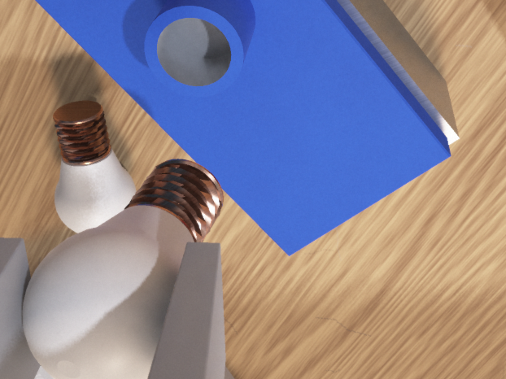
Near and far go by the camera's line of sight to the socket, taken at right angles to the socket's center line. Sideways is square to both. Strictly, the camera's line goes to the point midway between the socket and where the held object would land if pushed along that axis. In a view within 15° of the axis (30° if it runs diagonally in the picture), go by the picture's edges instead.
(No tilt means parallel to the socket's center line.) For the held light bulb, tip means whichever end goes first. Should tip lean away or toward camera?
away

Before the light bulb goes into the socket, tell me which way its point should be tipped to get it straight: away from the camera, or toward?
Away

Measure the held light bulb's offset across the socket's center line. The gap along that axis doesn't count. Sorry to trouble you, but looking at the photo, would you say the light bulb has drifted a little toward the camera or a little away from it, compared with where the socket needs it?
away

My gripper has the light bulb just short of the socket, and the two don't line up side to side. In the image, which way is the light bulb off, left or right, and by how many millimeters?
Right, 8.5 mm

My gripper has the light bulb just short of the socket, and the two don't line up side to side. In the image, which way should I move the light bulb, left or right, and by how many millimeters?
Left, 8.5 mm

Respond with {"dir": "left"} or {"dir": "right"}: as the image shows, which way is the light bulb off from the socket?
{"dir": "right"}

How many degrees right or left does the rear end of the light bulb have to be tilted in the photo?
9.1° right.
